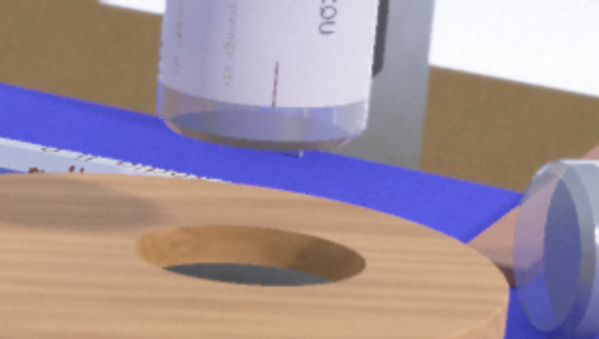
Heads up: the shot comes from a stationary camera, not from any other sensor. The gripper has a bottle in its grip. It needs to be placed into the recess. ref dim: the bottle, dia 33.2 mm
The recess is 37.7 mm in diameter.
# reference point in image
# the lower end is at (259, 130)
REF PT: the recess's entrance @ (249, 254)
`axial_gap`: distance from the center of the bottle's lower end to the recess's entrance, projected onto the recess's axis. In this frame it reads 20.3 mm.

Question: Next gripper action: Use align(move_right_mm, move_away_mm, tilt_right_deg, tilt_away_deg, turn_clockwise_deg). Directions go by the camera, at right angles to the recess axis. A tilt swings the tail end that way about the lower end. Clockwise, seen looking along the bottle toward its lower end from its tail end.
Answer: align(0.1, 0.0, 0, 0, 0)
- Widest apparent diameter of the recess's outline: 234 px
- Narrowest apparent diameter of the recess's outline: 59 px
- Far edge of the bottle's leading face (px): (261, 111)
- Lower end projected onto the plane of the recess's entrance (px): (248, 254)
